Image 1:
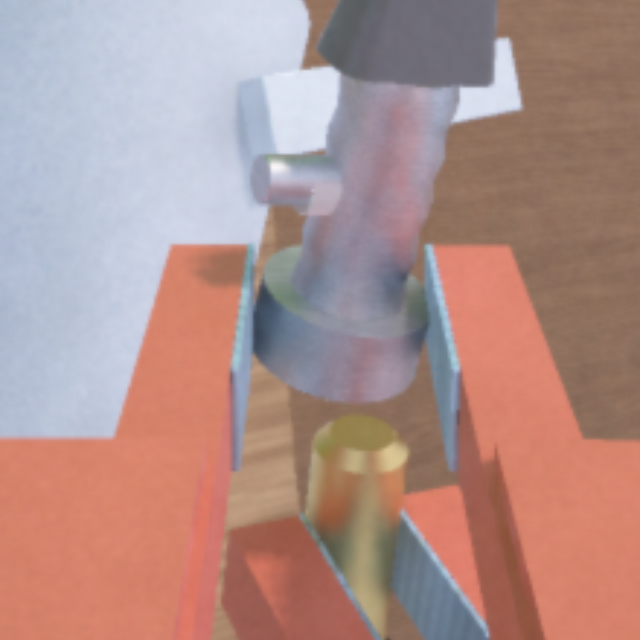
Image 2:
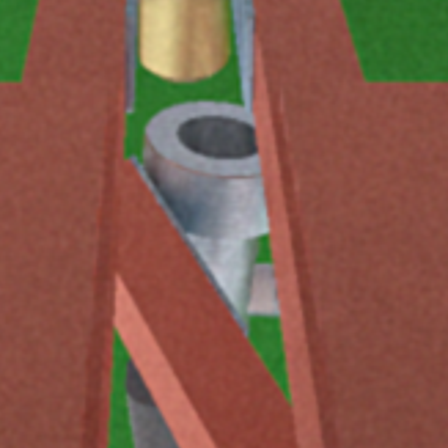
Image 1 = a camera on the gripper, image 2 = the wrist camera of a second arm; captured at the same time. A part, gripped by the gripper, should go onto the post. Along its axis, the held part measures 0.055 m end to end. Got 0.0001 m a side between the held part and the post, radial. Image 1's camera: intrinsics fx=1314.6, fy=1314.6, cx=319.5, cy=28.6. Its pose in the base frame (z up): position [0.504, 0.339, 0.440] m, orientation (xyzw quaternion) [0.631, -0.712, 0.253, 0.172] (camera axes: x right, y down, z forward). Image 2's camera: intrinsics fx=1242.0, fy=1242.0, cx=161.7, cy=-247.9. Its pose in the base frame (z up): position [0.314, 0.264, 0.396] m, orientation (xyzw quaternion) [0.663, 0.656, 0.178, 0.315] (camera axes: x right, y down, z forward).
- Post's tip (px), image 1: (362,432)
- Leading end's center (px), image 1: (331,351)
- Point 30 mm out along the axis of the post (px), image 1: (386,224)
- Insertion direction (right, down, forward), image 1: [-0.09, 0.96, 0.26]
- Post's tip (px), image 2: (183,66)
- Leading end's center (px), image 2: (220,136)
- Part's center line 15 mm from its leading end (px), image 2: (211,229)
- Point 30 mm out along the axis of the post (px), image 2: (182,241)
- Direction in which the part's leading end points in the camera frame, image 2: [0.08, -0.98, -0.19]
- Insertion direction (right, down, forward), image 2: [0.00, -0.95, -0.30]
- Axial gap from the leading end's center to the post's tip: 12.3 mm
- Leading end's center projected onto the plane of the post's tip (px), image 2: (221,63)
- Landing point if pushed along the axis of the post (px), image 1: (322,435)

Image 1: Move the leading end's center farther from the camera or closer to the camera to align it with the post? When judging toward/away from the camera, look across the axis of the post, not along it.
Farther

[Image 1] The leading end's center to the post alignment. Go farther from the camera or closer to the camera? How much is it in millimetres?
1.9 mm farther

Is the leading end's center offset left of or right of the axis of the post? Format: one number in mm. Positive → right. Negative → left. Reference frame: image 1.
-5.1

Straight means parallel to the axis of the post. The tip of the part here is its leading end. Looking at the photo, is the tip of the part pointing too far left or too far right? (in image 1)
It's pointing too far left.

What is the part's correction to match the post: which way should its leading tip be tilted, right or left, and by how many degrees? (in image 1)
Right, 7 degrees

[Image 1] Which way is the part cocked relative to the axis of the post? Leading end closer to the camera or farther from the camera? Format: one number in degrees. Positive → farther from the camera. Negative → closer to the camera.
3

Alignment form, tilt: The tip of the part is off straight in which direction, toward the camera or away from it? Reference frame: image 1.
The tip is off straight by 3° away from the camera.
